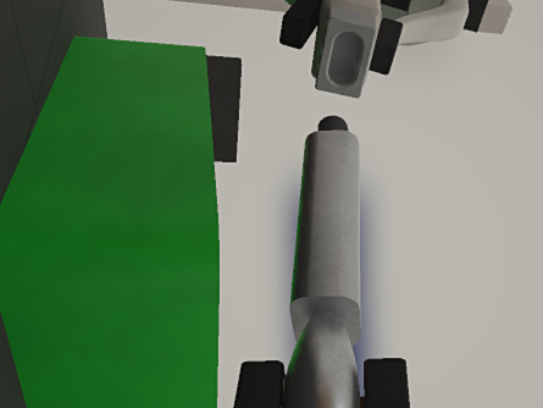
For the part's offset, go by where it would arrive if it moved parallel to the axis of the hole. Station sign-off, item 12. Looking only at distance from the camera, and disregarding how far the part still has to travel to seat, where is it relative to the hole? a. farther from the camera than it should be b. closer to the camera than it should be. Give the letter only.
a
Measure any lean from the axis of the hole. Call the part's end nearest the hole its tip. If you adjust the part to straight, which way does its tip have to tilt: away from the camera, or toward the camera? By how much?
Away from the camera, 9 degrees
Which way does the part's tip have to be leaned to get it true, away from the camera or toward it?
Away
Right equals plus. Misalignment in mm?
-2.0 mm
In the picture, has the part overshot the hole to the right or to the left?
It has overshot to the left.
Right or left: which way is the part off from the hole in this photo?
It's off to the left.
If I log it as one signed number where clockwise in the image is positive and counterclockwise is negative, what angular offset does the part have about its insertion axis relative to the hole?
-14°
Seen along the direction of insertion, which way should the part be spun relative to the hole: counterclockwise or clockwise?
It should be spun clockwise.
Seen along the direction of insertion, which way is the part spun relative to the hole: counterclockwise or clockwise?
It's spun counterclockwise.
